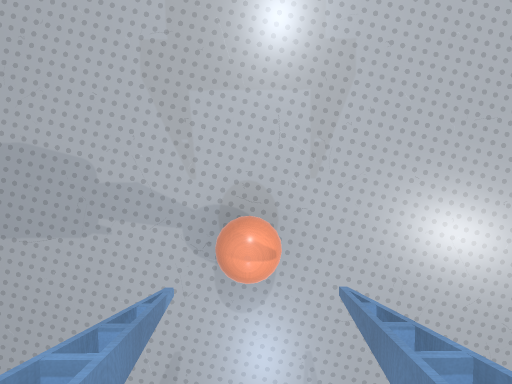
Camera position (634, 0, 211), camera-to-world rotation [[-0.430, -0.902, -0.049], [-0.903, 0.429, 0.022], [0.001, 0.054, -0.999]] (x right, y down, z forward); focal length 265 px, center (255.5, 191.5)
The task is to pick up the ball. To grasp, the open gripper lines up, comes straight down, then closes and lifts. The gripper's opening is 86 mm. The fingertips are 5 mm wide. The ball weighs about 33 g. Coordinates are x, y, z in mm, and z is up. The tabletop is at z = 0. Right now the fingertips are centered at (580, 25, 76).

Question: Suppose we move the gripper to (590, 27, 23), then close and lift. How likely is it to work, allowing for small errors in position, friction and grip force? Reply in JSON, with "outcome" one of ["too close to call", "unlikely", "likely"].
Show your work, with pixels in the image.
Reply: Open fingertips: (187, 248) and (306, 248)
Their height above the table: 23 mm
Way in: clear.
The fingers overlap it by 24 mm from their tips.
Width at the pads: 46 mm
Once gripped, the pads press on it head-on.
Weight: about 33 g
Center of mass: (248, 248), 0 mm horizontally from the middle of where it's gripped
The pads can hold that.
Answer: {"outcome": "likely"}

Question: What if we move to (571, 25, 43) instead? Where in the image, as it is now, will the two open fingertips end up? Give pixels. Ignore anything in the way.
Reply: (195, 282) and (329, 281)

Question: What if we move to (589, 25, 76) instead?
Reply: (166, 276) and (331, 275)

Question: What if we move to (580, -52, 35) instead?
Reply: (295, 216) and (424, 216)

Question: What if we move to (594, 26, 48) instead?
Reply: (175, 253) and (313, 252)

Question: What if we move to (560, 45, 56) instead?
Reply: (168, 322) and (311, 321)

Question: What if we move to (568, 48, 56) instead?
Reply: (158, 312) and (301, 311)
